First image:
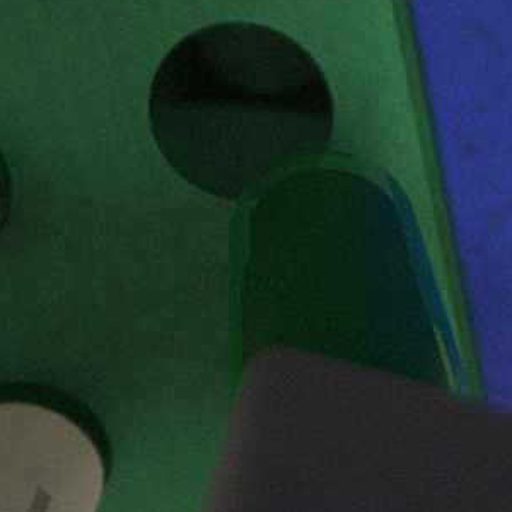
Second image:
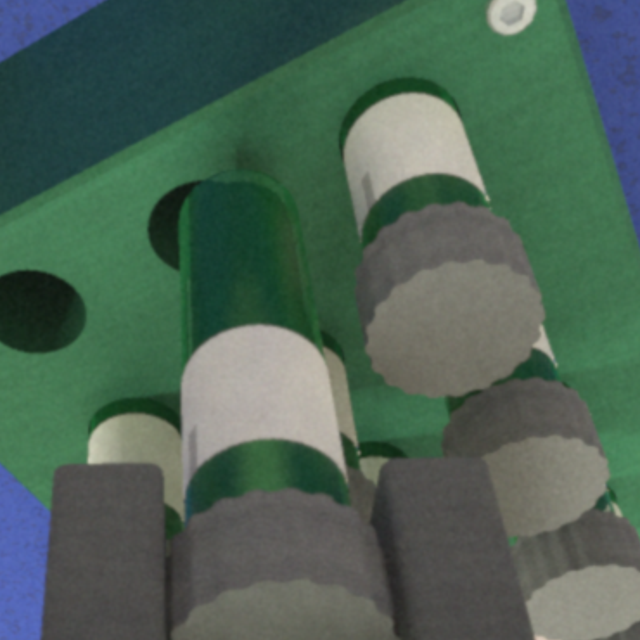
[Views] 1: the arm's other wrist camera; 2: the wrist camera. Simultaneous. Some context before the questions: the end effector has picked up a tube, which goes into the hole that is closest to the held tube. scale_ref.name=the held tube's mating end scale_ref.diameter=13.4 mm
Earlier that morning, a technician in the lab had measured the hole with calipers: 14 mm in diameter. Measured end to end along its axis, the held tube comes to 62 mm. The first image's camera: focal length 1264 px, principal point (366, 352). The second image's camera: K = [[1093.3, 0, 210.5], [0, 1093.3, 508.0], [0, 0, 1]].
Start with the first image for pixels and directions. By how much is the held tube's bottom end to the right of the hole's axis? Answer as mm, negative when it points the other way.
7.3
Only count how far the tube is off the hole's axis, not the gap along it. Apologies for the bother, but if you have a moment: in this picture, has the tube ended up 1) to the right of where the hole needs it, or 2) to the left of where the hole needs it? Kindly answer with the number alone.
1
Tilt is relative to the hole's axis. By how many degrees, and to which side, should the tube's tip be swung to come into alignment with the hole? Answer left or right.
6 degrees, right
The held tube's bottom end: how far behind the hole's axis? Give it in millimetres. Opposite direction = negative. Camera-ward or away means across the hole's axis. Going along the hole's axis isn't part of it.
4.4
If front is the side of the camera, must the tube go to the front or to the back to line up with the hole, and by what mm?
To the front, 4.4 mm.
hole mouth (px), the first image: (241, 114)
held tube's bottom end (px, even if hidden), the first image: (322, 234)
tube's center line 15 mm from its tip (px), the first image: (339, 339)
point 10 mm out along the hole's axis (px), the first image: (228, 161)
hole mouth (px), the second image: (204, 229)
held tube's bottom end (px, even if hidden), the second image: (238, 220)
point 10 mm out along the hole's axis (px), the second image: (207, 280)
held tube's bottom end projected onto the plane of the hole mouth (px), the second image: (234, 173)
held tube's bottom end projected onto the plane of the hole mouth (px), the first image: (326, 184)
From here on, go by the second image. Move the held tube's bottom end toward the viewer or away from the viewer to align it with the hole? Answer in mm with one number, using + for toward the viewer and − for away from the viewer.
-7.5
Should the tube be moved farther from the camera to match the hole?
Yes
